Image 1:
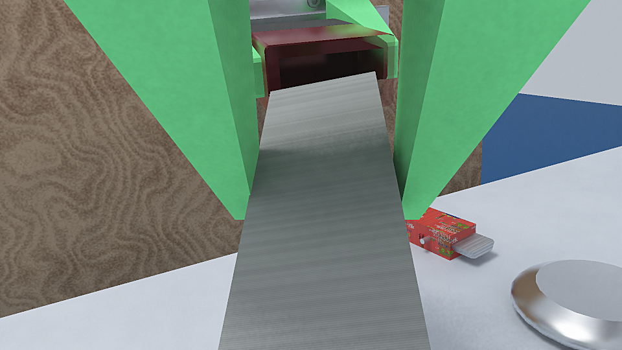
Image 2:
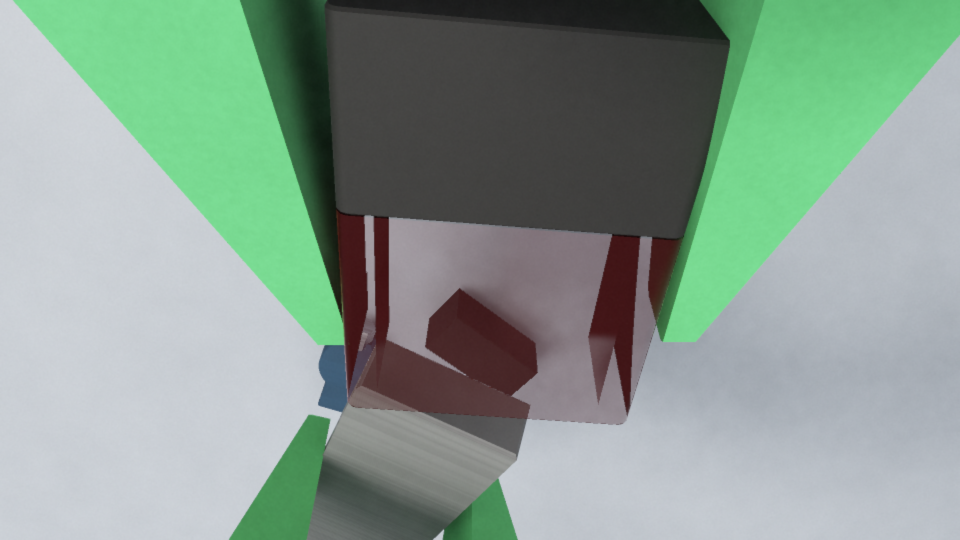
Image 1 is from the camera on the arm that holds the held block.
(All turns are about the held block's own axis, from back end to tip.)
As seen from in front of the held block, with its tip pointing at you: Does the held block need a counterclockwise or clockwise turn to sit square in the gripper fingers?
counterclockwise

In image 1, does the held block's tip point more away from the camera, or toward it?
away
